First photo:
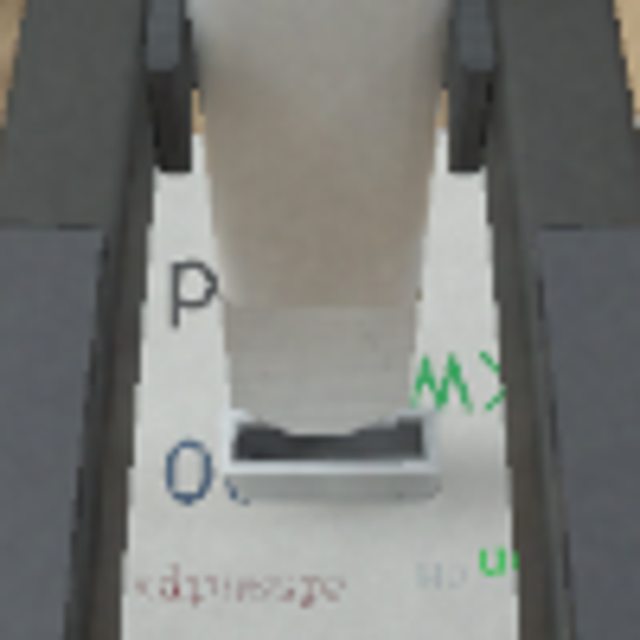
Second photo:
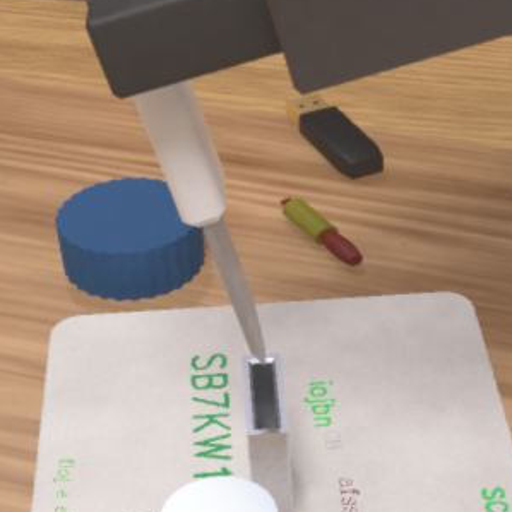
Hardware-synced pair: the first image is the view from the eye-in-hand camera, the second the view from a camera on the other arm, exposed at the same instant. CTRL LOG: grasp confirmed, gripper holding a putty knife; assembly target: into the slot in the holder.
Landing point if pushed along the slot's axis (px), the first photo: (324, 445)
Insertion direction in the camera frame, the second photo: [-0.01, 0.74, 0.68]
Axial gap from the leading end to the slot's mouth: 10.3 mm
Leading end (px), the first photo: (320, 430)
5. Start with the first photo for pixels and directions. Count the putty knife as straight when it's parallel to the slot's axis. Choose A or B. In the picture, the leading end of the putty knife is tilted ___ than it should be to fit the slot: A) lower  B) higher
A
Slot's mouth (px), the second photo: (264, 392)
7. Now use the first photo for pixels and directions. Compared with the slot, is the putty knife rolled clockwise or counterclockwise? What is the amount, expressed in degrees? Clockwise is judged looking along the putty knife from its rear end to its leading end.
0°
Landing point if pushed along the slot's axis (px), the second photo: (266, 394)
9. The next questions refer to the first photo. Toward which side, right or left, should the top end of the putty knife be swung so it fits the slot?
left
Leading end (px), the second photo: (264, 355)
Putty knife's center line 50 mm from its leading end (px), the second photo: (183, 142)
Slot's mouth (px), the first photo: (329, 441)
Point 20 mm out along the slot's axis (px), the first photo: (319, 411)
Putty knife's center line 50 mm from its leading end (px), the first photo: (320, 205)
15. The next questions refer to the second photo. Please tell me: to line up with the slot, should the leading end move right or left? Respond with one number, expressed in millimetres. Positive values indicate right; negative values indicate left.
-0.5
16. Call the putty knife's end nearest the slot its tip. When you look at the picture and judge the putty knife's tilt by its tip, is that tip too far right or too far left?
The tip is too far right.
